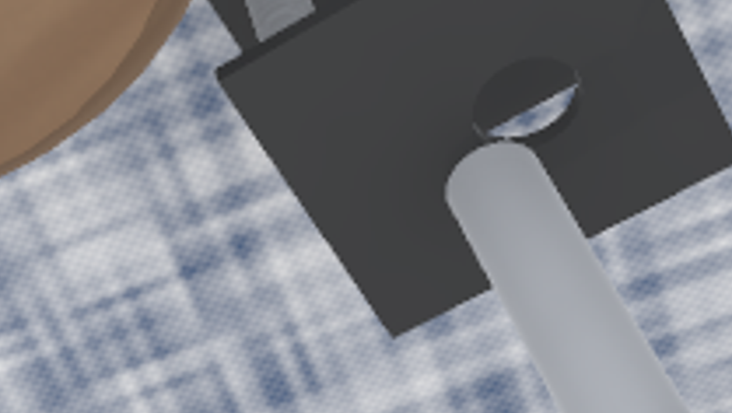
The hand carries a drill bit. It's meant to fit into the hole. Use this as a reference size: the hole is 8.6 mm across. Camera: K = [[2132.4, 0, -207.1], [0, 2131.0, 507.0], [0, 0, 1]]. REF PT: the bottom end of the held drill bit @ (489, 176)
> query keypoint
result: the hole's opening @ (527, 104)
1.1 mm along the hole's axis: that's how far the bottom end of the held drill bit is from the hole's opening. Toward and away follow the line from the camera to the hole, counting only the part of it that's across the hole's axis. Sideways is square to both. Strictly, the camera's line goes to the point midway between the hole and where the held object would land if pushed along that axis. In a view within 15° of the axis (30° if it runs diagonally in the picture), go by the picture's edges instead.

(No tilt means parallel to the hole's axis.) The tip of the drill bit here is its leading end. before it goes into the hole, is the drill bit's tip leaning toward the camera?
yes

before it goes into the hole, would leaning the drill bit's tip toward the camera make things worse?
yes

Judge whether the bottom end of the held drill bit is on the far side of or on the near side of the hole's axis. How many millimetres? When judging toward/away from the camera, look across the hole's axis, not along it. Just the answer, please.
far side, 4.2 mm

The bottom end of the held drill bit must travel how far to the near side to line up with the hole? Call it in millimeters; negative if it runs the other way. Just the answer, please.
4.2
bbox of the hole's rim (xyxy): [472, 57, 582, 150]
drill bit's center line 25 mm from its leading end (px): (600, 370)
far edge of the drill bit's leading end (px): (502, 201)
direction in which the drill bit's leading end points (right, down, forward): [-0.09, -0.68, 0.73]
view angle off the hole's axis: 37°
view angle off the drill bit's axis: 41°
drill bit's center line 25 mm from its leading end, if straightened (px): (577, 369)
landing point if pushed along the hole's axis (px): (486, 169)
